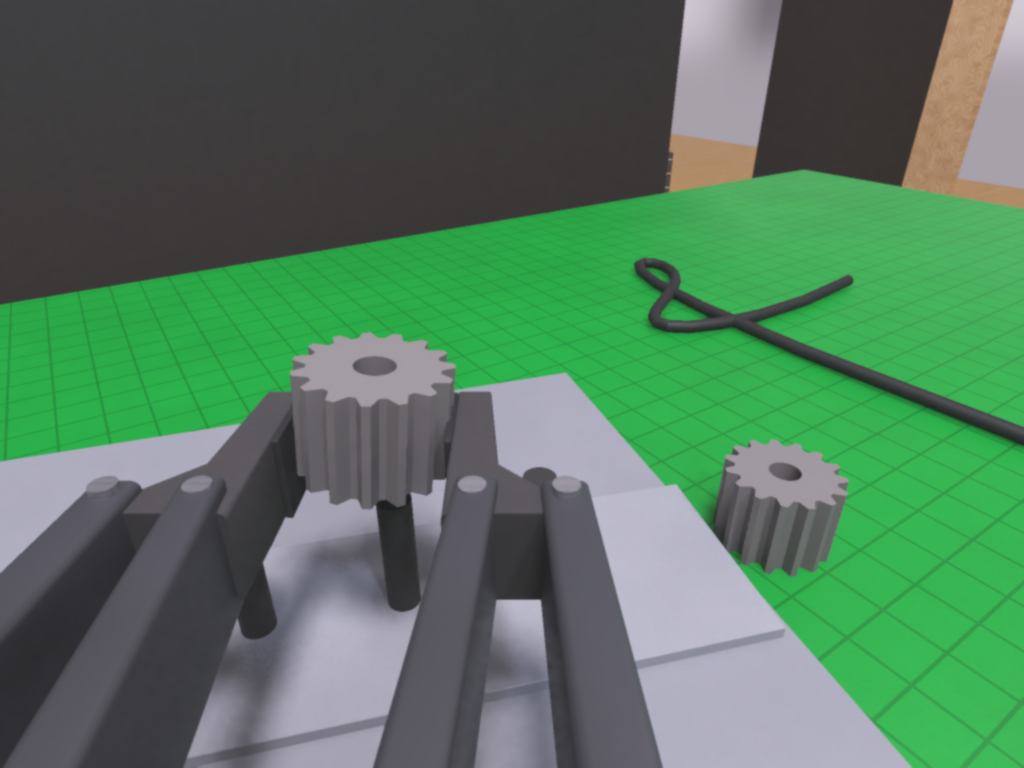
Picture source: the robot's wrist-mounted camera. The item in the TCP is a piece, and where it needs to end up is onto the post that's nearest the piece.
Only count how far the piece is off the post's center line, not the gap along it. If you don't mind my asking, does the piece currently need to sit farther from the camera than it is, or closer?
farther
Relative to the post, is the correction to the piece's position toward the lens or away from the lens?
Away from the lens
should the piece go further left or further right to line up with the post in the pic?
further right
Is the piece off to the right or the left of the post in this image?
The left
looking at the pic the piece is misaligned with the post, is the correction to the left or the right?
to the right
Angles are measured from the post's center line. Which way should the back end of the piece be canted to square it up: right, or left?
It should be canted left.
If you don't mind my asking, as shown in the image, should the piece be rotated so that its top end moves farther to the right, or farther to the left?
Its top end should move 5.5° farther to the left.
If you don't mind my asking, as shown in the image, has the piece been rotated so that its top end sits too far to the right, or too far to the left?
Its top end sits 5.5° too far to the right.
